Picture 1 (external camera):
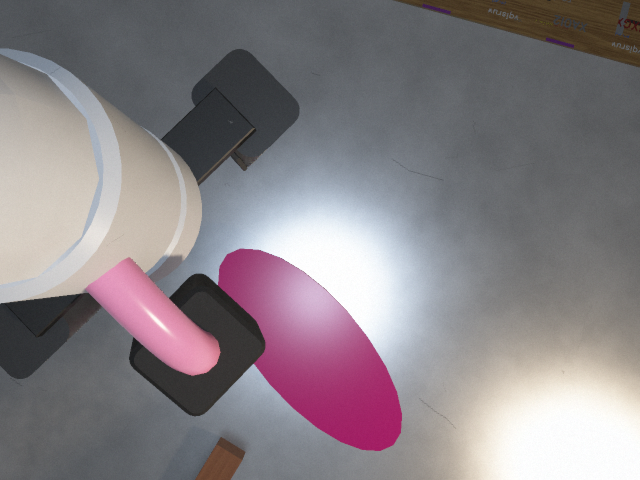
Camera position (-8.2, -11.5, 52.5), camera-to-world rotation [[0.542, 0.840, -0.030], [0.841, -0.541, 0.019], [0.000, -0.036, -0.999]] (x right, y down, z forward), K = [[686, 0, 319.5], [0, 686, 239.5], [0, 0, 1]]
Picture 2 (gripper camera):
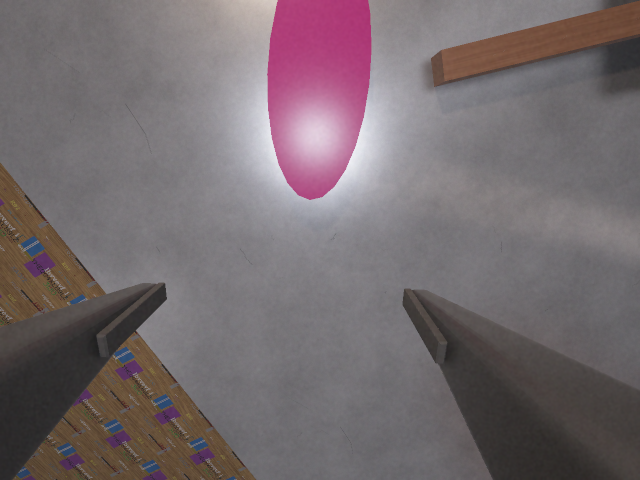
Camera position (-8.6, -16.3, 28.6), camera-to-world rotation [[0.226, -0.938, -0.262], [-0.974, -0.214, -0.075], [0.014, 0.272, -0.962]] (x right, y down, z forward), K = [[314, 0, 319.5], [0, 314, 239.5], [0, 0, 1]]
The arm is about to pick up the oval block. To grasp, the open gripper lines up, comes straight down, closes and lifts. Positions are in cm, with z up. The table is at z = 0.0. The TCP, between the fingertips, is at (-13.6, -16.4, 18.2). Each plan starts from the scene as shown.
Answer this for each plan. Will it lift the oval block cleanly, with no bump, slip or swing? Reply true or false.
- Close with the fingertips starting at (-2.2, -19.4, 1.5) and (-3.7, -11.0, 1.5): true
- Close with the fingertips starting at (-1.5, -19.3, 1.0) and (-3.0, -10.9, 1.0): true
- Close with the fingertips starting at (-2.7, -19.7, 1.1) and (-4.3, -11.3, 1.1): true
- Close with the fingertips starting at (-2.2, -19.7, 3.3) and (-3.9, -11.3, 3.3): false
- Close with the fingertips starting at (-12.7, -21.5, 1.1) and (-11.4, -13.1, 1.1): false
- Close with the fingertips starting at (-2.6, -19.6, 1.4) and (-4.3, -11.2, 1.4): true
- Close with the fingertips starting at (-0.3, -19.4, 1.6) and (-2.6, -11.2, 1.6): true
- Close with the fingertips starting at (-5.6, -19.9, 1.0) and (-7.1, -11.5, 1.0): true
